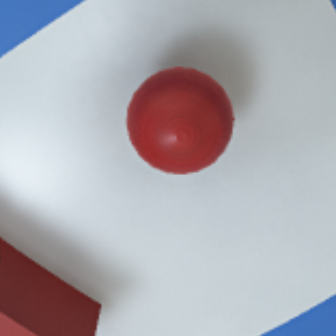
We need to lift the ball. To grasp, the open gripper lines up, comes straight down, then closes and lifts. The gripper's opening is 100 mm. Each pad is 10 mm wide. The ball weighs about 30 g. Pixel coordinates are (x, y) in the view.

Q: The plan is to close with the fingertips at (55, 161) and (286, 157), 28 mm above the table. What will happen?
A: It slips out as the fingers close.
